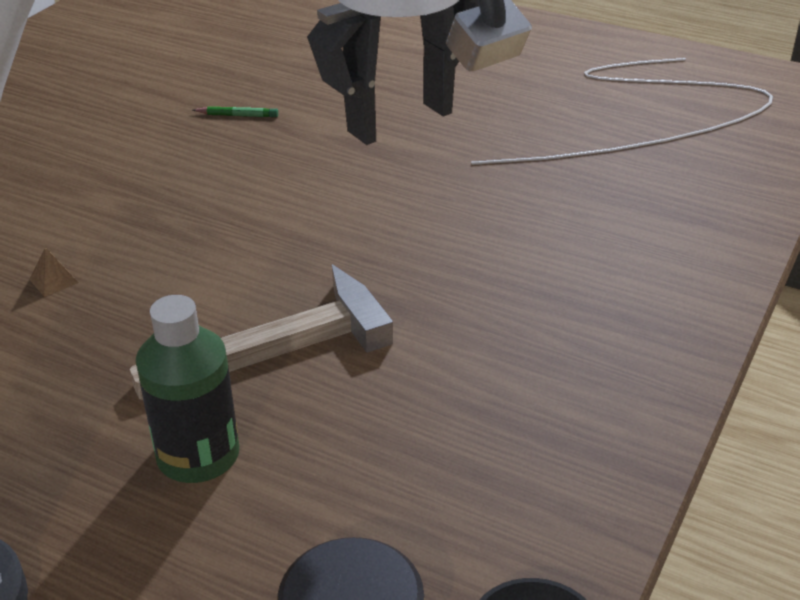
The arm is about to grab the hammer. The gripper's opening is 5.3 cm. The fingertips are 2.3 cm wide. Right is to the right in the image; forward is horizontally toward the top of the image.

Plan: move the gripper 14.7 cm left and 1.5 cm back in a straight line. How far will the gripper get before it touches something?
All the way
